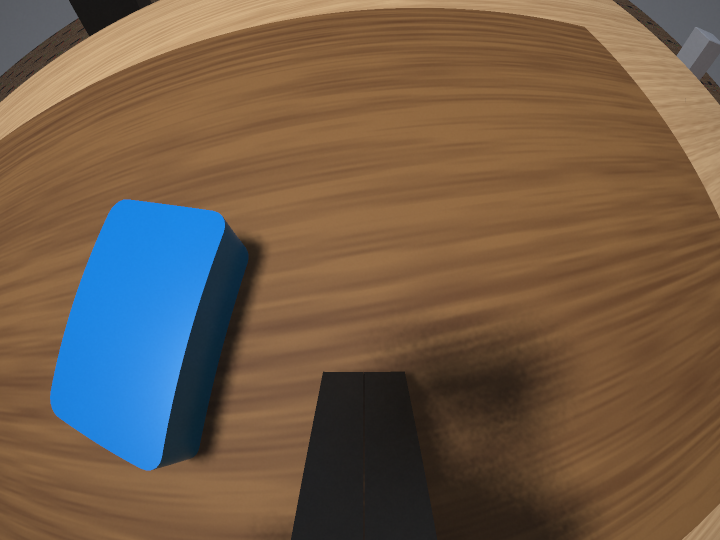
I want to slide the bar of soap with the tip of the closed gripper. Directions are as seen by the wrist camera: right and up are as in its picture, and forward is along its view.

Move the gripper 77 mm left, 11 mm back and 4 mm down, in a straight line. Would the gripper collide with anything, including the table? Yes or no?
Yes

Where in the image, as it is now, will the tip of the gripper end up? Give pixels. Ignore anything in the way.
[129, 393]
